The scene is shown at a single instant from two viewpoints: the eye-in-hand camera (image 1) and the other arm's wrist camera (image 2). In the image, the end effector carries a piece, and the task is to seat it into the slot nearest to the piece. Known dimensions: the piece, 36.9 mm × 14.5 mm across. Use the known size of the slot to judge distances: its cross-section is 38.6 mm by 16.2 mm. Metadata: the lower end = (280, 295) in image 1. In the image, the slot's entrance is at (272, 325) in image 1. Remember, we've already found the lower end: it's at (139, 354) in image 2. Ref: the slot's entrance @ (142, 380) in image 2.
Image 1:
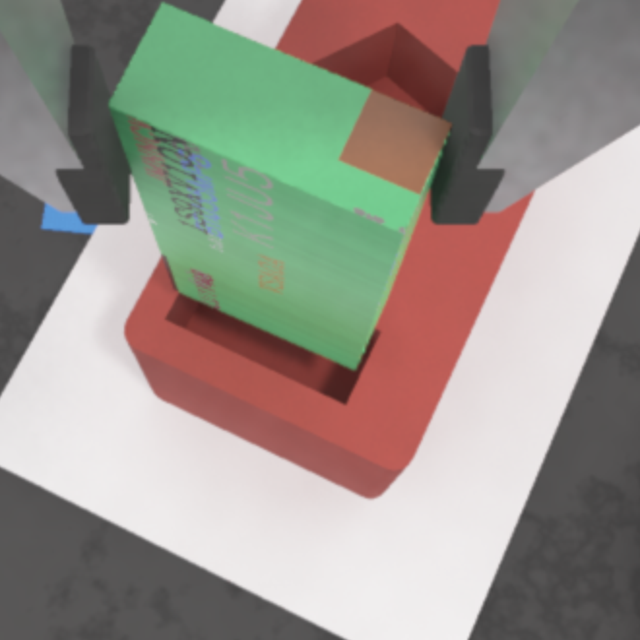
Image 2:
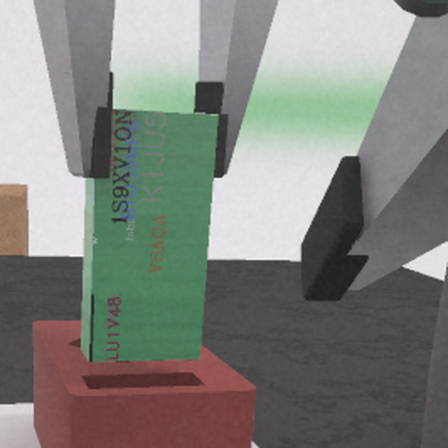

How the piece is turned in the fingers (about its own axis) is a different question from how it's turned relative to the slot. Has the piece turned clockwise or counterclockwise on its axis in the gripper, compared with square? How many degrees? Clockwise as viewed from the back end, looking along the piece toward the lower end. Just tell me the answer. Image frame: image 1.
Clockwise, 25°

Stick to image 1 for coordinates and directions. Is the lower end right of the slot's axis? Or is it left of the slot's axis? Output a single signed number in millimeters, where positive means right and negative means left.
1.2

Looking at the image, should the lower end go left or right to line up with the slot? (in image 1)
Left

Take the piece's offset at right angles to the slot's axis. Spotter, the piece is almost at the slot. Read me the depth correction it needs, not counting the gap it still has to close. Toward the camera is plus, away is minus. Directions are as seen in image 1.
+3.6 mm

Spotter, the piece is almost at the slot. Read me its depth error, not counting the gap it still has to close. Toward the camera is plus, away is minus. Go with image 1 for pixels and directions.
-3.6 mm

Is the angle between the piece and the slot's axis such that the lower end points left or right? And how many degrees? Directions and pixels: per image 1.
0°

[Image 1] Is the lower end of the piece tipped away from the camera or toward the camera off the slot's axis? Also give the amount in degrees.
Away, 2°

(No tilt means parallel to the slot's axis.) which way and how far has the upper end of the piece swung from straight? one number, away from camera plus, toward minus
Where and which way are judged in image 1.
-2°

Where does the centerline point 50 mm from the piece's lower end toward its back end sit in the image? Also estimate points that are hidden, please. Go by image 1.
(280, 198)

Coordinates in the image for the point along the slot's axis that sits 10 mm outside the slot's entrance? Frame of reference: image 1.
(273, 310)

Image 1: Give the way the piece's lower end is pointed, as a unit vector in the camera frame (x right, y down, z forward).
[0.00, 0.22, 0.98]

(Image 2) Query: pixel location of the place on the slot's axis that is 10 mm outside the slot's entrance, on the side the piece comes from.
(143, 350)

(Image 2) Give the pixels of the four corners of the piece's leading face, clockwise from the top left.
(80, 349), (186, 347), (199, 359), (89, 362)

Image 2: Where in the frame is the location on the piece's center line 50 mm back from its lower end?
(147, 200)

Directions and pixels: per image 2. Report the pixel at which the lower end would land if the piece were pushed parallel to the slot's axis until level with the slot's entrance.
(139, 377)

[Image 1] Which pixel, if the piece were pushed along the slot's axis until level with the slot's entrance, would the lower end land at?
(279, 307)

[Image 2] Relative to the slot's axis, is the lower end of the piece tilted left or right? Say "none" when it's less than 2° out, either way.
none

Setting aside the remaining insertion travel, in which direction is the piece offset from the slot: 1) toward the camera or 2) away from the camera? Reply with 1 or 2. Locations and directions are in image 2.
2

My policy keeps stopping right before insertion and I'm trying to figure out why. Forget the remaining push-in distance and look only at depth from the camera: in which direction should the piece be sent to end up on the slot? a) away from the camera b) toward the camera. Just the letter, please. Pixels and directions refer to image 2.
b
